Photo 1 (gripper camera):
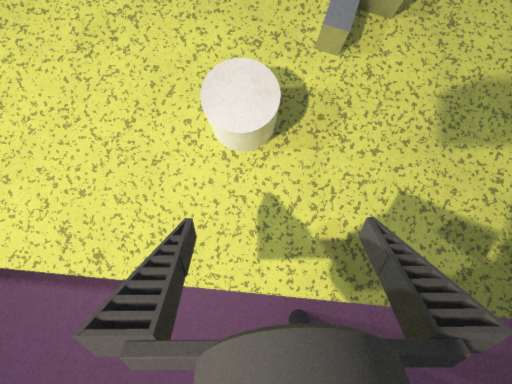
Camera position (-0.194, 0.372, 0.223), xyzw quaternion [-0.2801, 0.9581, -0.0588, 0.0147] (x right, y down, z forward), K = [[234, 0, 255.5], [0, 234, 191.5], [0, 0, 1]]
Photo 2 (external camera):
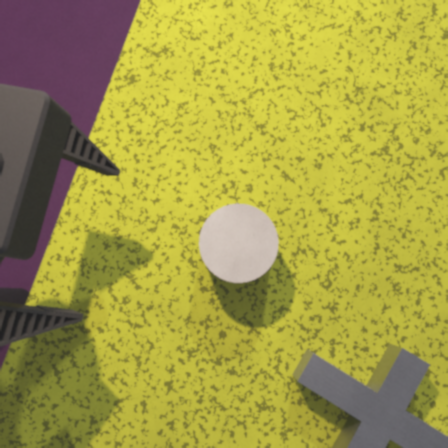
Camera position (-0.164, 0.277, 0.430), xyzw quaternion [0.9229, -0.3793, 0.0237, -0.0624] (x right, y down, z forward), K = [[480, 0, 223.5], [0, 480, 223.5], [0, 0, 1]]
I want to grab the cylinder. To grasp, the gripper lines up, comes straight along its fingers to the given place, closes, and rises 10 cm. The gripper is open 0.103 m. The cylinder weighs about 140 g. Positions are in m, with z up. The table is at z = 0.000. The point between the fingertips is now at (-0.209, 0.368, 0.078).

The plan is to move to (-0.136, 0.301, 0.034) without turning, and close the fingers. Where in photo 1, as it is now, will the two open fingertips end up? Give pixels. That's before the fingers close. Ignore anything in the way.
(181, 112) and (302, 111)

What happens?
It's held firmly, and lifts cleanly.

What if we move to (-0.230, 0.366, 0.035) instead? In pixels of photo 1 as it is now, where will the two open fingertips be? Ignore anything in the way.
(232, 238) and (361, 238)

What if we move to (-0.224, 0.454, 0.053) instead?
(151, 347) and (302, 346)

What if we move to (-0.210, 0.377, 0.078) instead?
(188, 241) and (356, 240)

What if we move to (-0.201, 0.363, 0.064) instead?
(194, 214) and (346, 213)

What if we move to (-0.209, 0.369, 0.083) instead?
(191, 229) and (365, 228)

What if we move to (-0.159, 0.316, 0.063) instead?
(183, 127) and (327, 127)

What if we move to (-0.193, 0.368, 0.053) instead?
(184, 214) and (327, 213)
